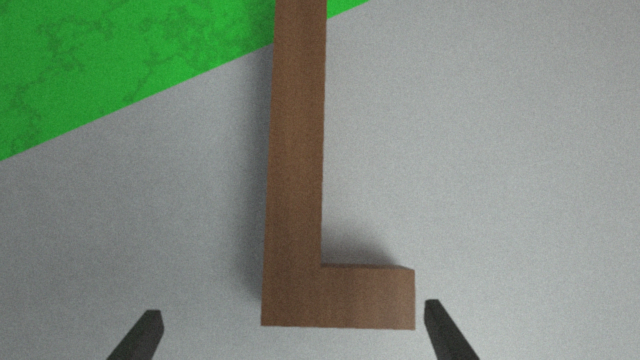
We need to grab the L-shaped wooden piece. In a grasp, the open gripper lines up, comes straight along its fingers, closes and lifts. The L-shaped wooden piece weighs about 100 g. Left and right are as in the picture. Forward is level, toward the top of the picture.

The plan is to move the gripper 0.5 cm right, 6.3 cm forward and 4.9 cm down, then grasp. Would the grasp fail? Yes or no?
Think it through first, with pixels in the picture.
Open fingertips: (222, 165) and (402, 158)
Their height above the table: 2.1 cm
Way in: clear.
The fingers overlap it by 1.7 cm from their tips.
Width at the pads: 2.5 cm
Once gripped, the pads press on it head-on.
Weight: about 100 g
Center of mass: (311, 184)
The pads can hold that.
Answer: No
